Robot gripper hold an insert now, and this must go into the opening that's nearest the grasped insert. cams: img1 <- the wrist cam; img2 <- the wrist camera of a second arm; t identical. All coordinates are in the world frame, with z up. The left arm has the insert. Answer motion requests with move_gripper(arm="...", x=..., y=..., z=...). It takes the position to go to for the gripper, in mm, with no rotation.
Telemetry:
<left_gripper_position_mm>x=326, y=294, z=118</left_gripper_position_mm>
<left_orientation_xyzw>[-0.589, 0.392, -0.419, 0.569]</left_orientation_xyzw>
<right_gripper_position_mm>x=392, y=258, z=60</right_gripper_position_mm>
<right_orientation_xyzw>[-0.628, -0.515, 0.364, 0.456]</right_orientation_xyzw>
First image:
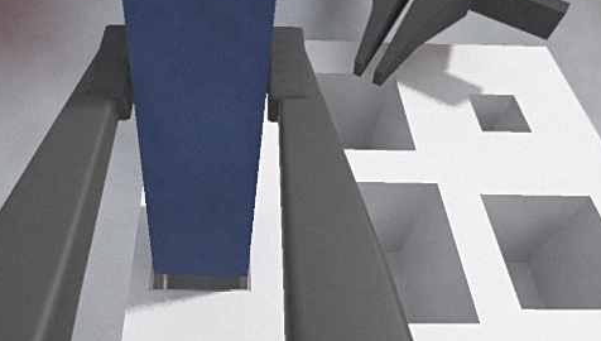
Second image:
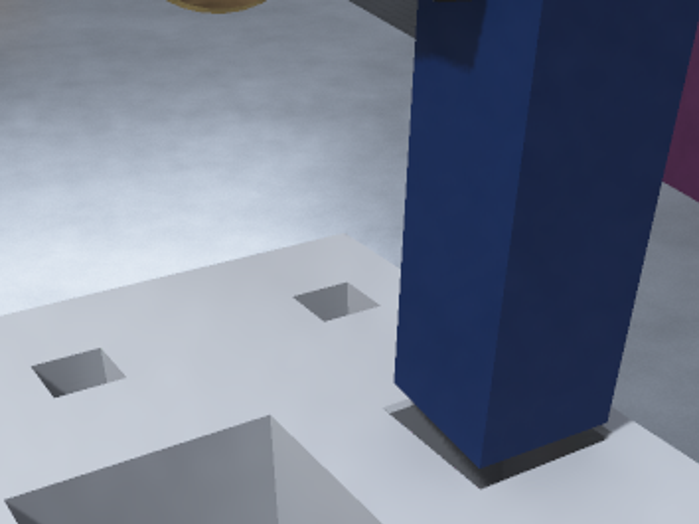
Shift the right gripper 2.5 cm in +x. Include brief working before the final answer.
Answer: Now at x=392, y=258, z=60
Move by x=25, y=0, z=0
x: 392 + 25 = 417
y: 258 + 0 = 258
z: 60 + 0 = 60
Final answer: move_gripper(arm="right", x=417, y=258, z=60)

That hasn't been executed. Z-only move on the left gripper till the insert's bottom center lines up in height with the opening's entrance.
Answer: move_gripper(arm="left", x=326, y=294, z=113)
